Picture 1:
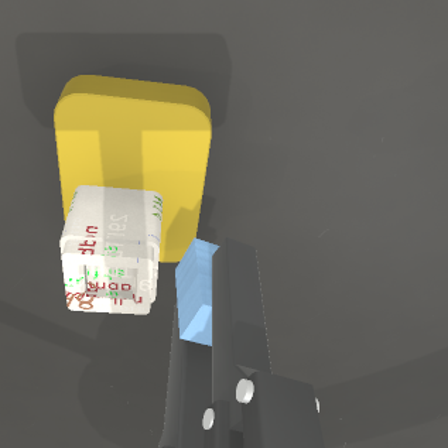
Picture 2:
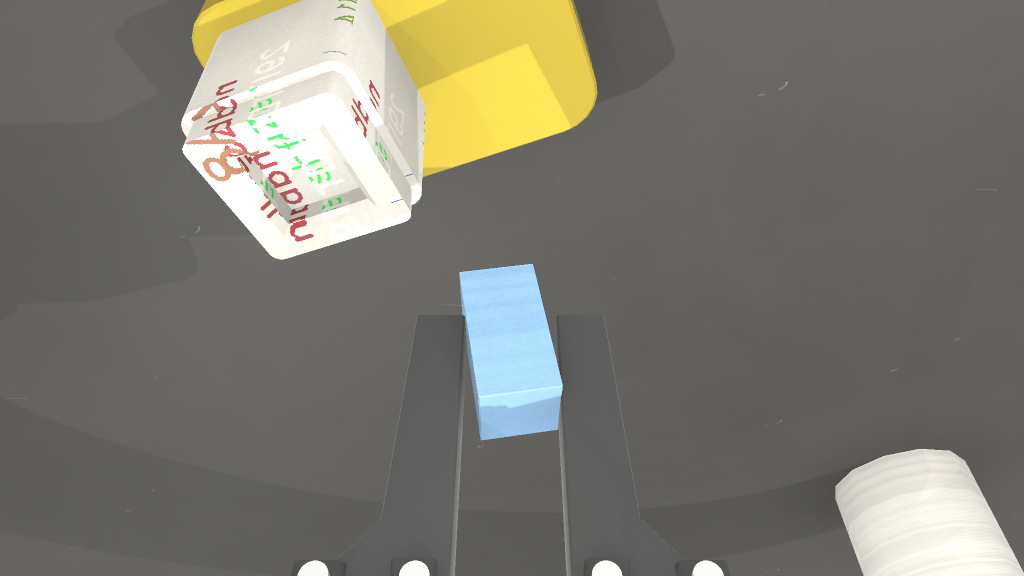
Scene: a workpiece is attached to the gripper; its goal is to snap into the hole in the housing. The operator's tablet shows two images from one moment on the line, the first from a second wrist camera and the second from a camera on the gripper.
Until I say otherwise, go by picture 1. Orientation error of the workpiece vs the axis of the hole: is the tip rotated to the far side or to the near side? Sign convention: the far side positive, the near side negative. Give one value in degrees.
5.3
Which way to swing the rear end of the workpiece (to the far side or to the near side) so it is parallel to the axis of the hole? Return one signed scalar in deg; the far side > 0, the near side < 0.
5.3
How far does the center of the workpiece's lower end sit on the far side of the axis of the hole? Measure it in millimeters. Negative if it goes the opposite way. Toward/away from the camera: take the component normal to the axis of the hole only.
-28
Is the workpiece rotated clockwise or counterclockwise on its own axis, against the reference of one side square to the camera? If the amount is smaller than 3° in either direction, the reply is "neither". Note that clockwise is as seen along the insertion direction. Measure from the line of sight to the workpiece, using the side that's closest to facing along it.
clockwise
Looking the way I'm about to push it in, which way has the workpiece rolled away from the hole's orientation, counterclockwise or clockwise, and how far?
Clockwise, 19.7°.
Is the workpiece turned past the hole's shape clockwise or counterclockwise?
clockwise
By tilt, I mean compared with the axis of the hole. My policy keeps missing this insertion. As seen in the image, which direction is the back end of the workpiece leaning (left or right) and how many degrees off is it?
Right, 3.5 degrees
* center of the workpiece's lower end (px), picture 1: (204, 260)
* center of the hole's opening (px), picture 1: (108, 286)
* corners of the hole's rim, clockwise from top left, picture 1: (82, 268), (133, 271), (132, 302), (85, 299)
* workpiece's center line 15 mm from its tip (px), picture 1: (209, 290)
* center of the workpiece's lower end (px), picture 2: (496, 291)
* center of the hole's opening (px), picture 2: (302, 184)
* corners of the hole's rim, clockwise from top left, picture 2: (234, 163), (319, 133), (366, 204), (287, 229)
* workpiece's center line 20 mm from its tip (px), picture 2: (511, 367)
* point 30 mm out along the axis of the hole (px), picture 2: (277, 295)
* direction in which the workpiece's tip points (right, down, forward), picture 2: [-0.16, -0.74, 0.66]
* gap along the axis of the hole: 10 mm
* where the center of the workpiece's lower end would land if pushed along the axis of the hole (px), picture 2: (494, 258)
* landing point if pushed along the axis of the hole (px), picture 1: (204, 240)
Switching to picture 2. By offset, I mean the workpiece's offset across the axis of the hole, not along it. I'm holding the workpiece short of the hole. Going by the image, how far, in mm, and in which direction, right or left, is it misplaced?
41 mm, right
